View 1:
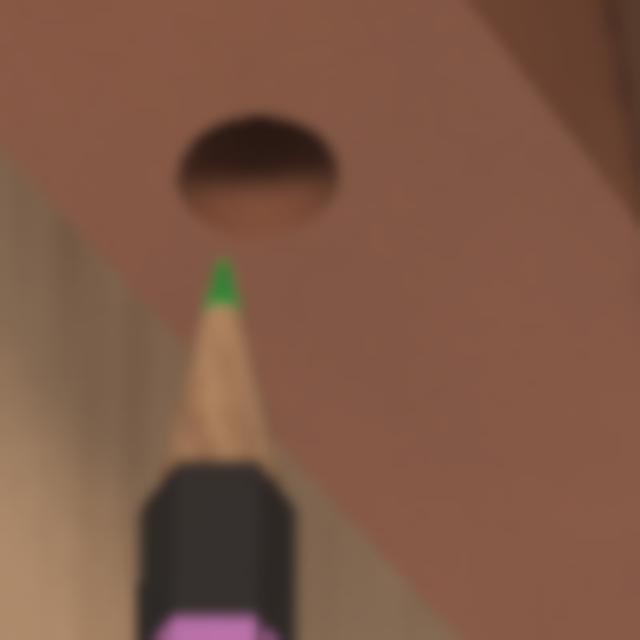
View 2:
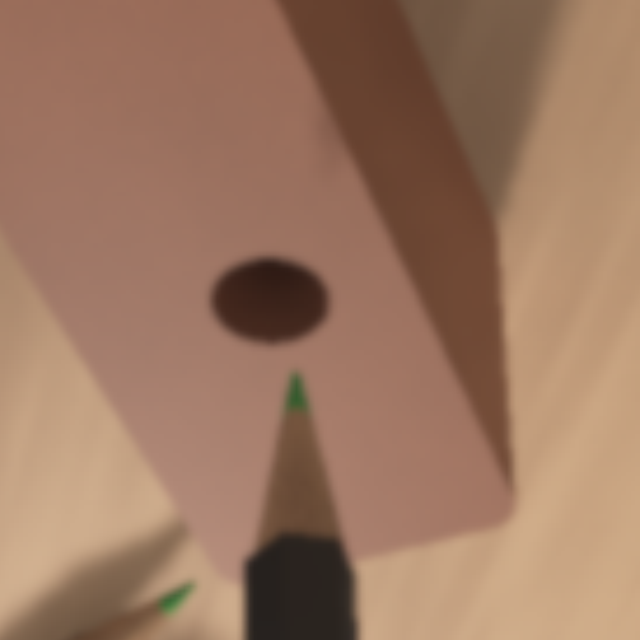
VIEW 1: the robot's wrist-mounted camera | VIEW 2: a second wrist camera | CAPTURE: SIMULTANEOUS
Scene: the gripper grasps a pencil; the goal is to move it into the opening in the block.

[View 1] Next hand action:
Swing the pencil's back end 2° right, pivoting on its leading end. Move the pencil 2.1 mm right. Then guide it straight in.
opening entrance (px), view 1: (258, 177)
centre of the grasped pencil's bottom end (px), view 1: (223, 264)
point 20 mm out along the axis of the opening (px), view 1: (270, 429)
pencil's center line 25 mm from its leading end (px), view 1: (216, 610)
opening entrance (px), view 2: (270, 301)
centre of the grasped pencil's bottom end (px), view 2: (296, 375)
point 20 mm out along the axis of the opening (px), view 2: (262, 501)
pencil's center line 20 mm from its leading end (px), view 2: (300, 588)
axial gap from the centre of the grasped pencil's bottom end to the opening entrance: 7.3 mm
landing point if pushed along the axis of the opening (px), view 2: (297, 306)
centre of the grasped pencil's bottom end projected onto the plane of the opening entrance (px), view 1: (220, 177)
